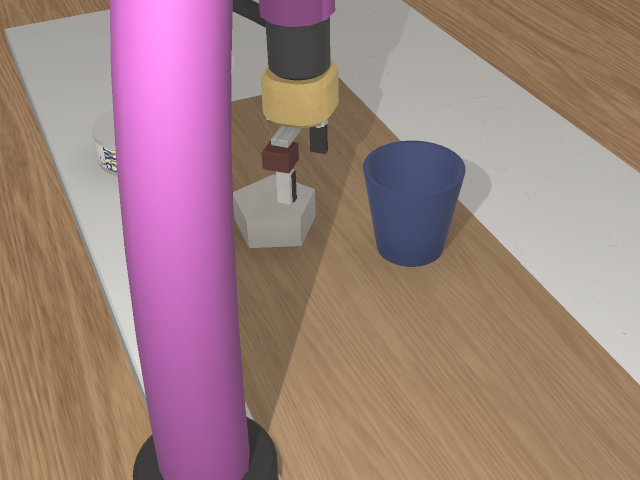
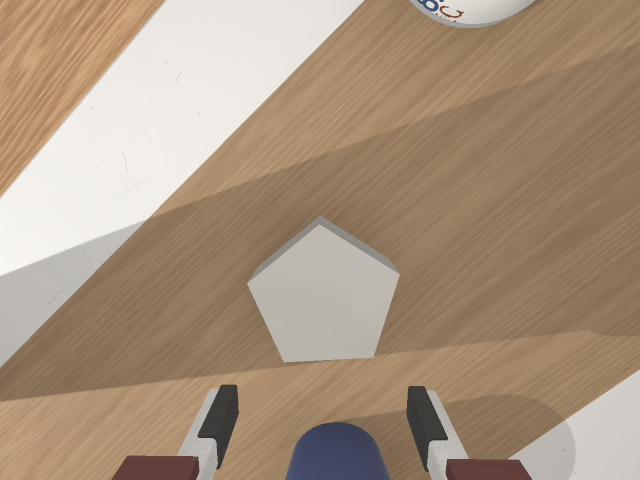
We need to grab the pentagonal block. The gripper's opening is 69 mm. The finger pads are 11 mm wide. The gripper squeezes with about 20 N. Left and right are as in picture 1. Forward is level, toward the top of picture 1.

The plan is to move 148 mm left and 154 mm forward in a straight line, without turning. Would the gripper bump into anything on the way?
No.
